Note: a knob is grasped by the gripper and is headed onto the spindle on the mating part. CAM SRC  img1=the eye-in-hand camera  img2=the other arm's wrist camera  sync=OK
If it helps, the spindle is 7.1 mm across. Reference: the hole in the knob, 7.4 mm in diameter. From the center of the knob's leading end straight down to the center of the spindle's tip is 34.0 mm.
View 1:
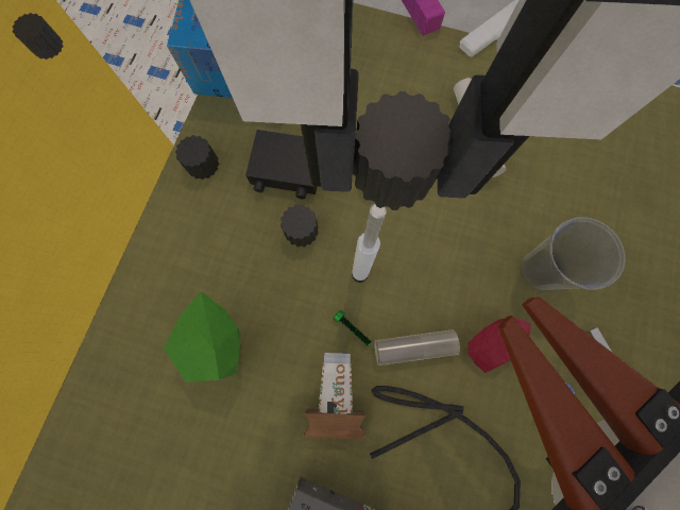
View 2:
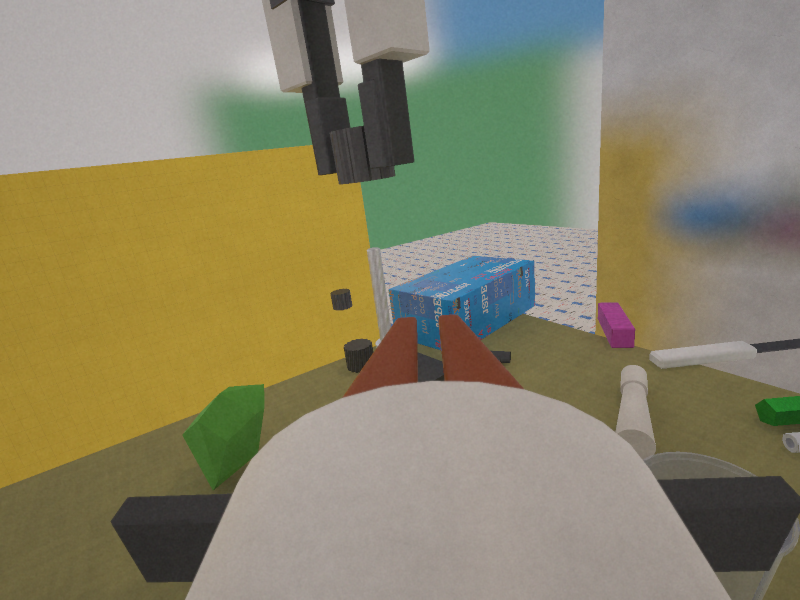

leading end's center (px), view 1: (393, 171)
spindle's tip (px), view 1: (378, 209)
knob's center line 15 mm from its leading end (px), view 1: (399, 149)
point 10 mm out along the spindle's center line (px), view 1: (380, 201)
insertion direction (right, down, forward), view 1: [0.00, 0.24, 0.97]
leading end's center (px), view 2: (367, 180)
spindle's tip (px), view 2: (373, 248)
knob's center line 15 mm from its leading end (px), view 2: (362, 147)
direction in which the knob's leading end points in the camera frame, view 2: [0.14, 0.94, 0.32]
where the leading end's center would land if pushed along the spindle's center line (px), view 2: (377, 248)
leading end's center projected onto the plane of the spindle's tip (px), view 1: (382, 207)

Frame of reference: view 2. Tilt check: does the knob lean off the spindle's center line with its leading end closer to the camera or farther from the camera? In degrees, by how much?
1° farther
